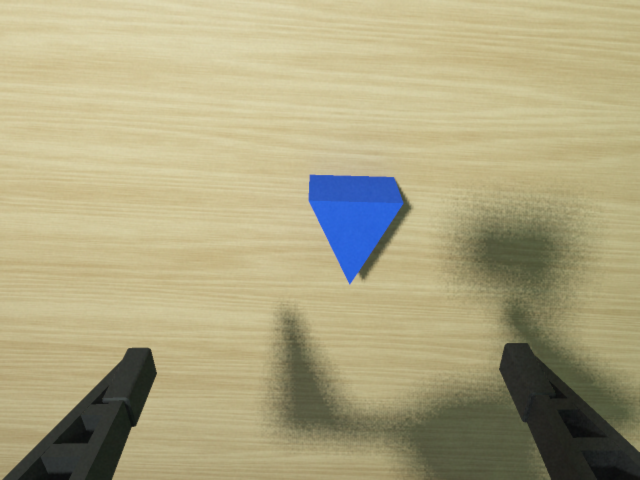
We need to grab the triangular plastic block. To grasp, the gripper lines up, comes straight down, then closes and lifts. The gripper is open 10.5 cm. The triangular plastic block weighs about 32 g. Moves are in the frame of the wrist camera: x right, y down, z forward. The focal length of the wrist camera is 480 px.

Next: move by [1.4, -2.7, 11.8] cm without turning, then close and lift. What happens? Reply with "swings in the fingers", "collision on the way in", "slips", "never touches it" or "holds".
holds

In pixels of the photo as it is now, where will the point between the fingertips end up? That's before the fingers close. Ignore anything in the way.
[350, 256]

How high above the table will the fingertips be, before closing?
1.5 cm

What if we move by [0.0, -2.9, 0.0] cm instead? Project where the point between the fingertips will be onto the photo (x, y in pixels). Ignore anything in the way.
[327, 262]

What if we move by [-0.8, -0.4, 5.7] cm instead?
[305, 314]
